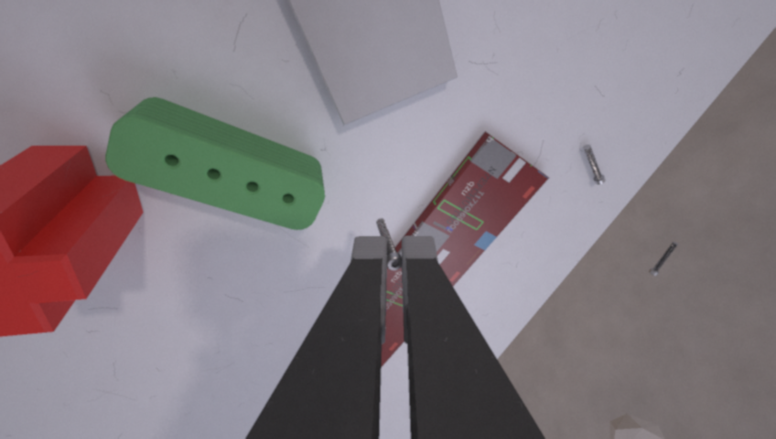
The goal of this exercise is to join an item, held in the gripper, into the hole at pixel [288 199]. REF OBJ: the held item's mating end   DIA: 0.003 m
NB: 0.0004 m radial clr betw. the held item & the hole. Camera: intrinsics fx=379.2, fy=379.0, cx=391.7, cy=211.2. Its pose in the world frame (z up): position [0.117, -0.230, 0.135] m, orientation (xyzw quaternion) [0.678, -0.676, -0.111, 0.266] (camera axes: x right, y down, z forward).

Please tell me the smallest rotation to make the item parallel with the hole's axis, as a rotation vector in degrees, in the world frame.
[0, 0, 0]
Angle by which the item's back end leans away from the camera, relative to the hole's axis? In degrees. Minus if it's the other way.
0
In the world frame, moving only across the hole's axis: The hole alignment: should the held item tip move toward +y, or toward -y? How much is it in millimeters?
+y, 28.8 mm
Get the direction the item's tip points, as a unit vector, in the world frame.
[0.00, 0.00, -1.00]
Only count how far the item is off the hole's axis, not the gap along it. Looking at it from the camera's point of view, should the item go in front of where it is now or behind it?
front
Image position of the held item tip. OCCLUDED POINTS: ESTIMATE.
(380, 221)
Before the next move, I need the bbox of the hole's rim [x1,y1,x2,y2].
[282, 194, 294, 204]
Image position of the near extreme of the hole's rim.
(287, 194)
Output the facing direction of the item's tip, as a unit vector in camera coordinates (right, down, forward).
[-0.21, -0.51, 0.83]
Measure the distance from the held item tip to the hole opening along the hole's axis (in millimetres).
12.9 mm
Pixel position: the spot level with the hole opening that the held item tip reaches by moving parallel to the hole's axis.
(373, 202)
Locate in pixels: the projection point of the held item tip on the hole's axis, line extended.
(287, 220)
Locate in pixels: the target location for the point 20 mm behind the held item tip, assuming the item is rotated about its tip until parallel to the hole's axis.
(393, 260)
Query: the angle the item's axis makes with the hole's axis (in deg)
0°
